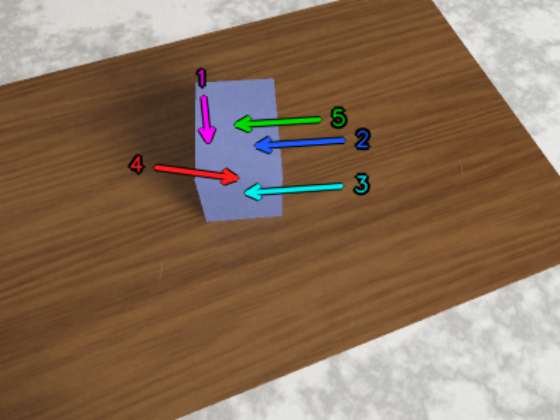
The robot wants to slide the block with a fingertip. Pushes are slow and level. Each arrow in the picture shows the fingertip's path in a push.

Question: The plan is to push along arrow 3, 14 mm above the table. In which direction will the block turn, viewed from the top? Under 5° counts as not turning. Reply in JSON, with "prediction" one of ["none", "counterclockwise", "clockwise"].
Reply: {"prediction": "clockwise"}
